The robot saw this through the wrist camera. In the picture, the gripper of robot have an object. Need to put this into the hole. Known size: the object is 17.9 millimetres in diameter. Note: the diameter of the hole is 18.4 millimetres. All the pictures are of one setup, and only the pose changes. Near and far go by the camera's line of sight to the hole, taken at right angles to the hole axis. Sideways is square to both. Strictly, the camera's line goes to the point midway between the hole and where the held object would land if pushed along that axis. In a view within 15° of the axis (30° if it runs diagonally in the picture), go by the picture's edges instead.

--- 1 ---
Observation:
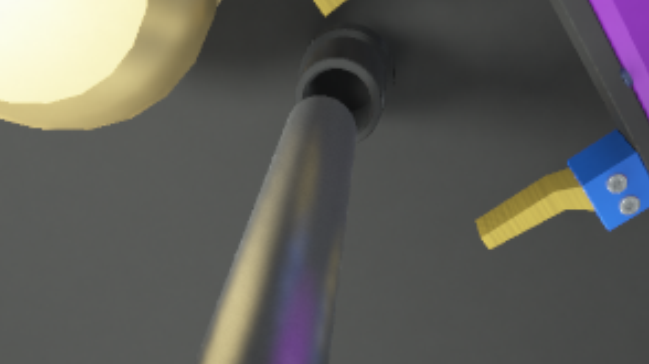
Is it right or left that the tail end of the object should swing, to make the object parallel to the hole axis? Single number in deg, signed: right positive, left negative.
-2
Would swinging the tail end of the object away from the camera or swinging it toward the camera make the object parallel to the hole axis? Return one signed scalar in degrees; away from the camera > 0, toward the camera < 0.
2
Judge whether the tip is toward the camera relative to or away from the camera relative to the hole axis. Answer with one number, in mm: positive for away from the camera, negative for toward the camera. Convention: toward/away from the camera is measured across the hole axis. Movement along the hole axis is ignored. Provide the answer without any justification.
1.6
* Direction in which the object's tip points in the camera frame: [0.00, -0.56, 0.83]

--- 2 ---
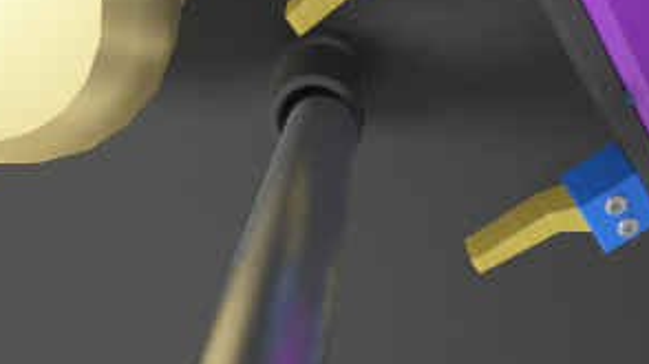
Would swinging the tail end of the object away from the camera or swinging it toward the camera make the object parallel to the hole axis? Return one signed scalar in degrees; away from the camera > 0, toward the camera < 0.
5
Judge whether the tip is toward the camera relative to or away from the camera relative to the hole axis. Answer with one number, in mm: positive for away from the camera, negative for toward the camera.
1.4
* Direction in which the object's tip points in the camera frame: [0.00, -0.56, 0.83]

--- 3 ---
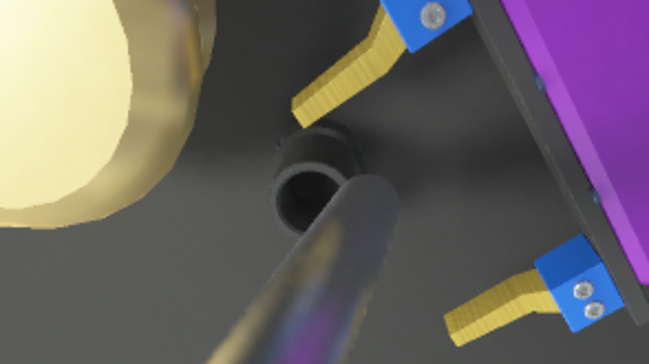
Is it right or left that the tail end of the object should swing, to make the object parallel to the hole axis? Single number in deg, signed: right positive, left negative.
7
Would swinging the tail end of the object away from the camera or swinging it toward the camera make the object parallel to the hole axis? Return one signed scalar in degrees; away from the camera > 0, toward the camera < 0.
9
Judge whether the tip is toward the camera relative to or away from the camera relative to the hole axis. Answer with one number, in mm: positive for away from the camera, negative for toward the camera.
-5.1
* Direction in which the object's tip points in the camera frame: [0.09, -0.40, 0.91]

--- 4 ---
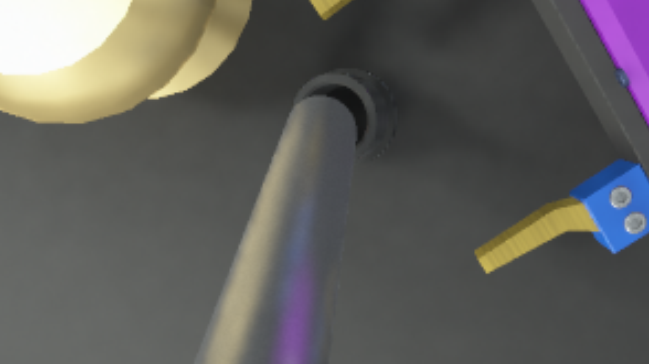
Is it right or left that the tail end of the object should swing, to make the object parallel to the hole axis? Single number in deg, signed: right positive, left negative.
-6
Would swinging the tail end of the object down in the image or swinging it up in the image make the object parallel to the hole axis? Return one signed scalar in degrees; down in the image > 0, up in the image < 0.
-15
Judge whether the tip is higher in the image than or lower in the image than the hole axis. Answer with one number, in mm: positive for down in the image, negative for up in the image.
2.7
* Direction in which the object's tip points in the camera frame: [0.00, -0.56, 0.83]

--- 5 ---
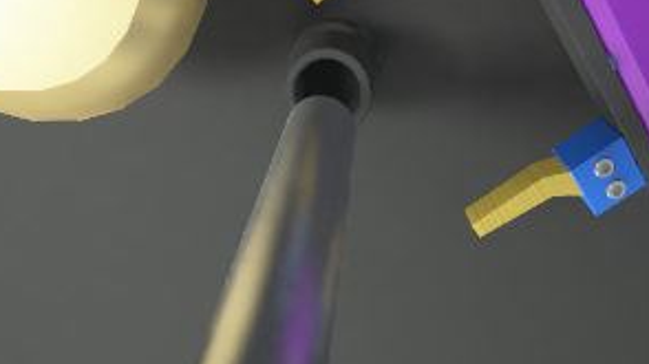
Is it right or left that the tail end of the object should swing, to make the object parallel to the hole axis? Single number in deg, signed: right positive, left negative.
0
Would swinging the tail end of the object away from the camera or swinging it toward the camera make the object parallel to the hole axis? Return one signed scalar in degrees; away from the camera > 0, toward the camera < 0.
0
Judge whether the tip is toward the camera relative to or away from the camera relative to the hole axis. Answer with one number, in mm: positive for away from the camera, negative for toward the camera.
3.1
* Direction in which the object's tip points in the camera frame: [0.00, -0.56, 0.83]

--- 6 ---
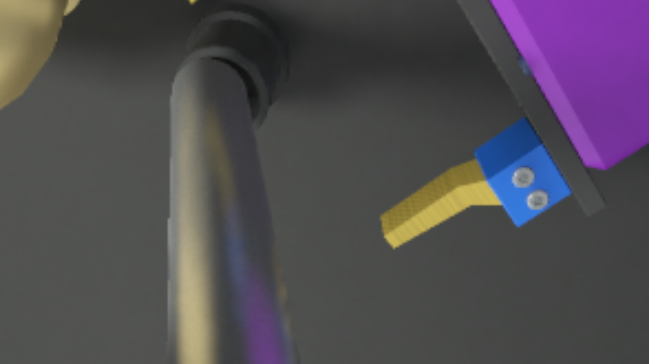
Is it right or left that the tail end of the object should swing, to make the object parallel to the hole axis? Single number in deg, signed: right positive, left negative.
-10
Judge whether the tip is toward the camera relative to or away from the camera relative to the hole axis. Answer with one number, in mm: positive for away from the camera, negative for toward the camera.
-1.5
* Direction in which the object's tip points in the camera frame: [-0.21, -0.61, 0.76]
